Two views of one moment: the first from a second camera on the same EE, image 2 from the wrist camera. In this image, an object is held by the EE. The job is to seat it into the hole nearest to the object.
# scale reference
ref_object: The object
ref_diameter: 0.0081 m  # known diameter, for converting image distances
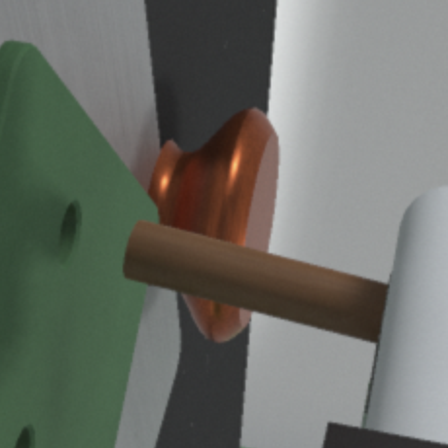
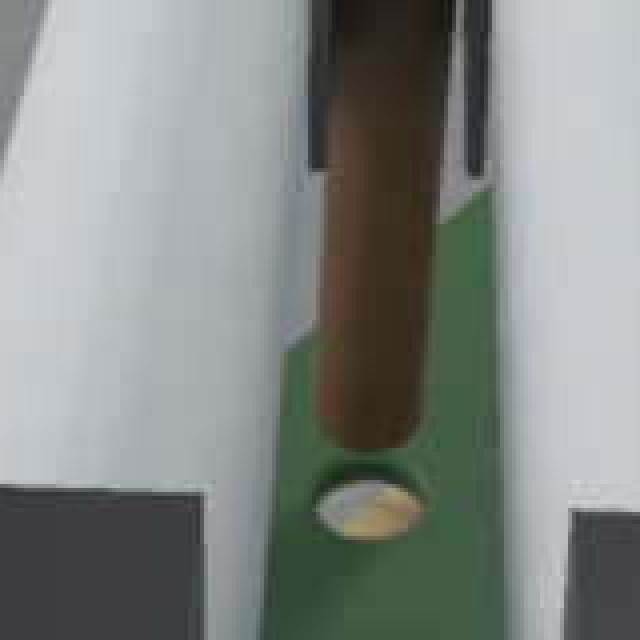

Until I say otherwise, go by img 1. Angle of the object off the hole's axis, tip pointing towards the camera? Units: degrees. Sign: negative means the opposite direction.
-1

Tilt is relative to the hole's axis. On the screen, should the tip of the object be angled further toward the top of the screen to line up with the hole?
No

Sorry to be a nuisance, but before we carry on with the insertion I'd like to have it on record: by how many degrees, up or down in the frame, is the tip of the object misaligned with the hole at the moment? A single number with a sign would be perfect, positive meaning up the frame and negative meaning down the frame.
+5°
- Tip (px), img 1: (133, 249)
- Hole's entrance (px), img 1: (70, 234)
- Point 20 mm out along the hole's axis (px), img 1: (218, 259)
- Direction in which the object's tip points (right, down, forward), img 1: [-0.97, -0.25, 0.01]
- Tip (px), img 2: (366, 413)
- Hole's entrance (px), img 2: (368, 493)
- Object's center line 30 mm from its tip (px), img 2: (389, 89)
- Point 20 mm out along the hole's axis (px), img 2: (365, 283)
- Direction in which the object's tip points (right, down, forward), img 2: [-0.03, 0.86, 0.52]
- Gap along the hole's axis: 9 mm
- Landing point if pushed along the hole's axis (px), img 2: (367, 504)
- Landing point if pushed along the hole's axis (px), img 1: (67, 238)
